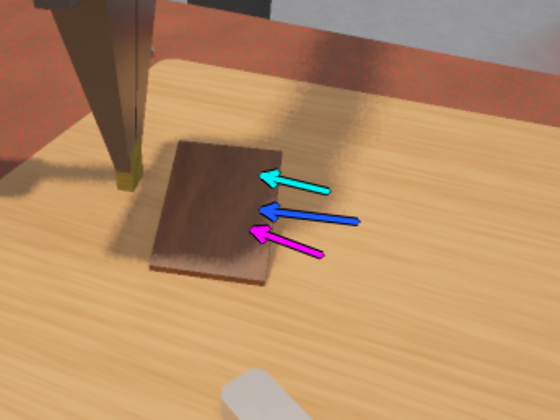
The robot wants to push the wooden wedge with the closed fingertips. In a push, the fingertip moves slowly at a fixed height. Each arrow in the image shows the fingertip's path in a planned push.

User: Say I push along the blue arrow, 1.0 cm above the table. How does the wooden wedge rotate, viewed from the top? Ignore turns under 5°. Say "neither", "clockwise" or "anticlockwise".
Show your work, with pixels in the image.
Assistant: The push goes from [356, 221] to [262, 210].
In the image, it goes mostly left.
The center of mass is at [221, 206].
The push's line passes through the center of mass.
Pushing left, through the center of mass, slides it with almost no turn.
Answer: neither
